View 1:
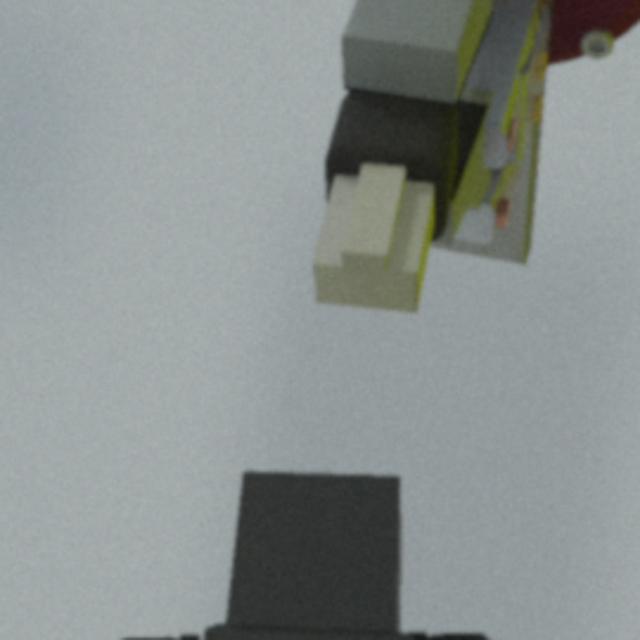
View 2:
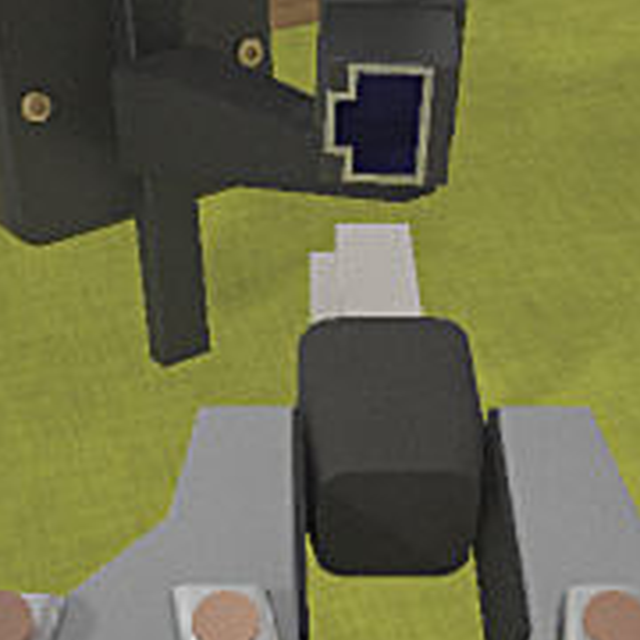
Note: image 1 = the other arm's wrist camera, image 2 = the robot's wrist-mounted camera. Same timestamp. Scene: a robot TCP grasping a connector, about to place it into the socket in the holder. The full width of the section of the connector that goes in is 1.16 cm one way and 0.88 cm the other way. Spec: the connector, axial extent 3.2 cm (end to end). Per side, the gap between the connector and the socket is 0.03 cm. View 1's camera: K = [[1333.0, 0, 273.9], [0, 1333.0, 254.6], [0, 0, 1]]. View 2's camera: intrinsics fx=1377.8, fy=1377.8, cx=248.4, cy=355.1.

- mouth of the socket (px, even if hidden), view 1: (325, 508)
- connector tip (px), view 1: (364, 289)
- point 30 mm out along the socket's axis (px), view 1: (341, 274)
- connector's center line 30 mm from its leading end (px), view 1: (403, 120)
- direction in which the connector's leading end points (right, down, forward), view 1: [-0.21, 0.69, -0.69]
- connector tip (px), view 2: (368, 271)
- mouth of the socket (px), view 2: (387, 125)
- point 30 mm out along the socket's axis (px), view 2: (384, 263)
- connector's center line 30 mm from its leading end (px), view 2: (393, 504)
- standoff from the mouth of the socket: 26.9 mm
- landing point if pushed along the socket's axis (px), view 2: (373, 148)
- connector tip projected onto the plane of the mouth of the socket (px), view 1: (353, 502)

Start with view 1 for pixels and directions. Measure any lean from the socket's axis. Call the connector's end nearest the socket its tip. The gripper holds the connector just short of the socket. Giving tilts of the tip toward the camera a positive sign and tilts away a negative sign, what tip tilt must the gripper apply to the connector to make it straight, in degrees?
-5°

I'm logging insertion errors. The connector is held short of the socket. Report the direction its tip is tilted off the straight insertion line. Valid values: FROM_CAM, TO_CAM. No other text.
TO_CAM

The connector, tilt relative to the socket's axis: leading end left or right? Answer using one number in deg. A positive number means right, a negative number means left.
-7

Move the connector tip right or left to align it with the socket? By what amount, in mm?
left, 2.7 mm

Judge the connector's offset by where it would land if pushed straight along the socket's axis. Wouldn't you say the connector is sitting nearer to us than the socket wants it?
Yes

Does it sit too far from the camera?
No.

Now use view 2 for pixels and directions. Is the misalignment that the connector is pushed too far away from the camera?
Yes

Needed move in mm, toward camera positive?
2.8 mm
